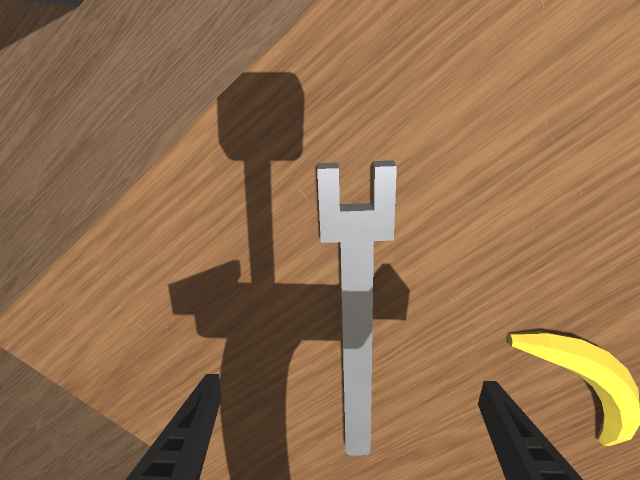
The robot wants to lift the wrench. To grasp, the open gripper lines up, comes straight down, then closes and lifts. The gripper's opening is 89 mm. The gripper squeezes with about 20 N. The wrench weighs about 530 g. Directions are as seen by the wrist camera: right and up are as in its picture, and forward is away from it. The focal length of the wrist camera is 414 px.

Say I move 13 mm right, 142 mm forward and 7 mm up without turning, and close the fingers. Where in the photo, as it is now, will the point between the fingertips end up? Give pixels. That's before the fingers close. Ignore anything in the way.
[353, 304]

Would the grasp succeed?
Yes.

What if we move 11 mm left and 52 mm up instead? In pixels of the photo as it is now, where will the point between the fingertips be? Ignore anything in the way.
[318, 237]

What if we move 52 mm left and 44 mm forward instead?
[226, 353]

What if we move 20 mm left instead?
[291, 389]

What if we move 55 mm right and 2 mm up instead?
[509, 383]

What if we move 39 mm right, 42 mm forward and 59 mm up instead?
[431, 221]

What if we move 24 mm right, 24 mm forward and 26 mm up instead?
[404, 302]

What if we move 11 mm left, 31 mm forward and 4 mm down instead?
[319, 372]

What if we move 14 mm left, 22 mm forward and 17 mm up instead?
[309, 325]
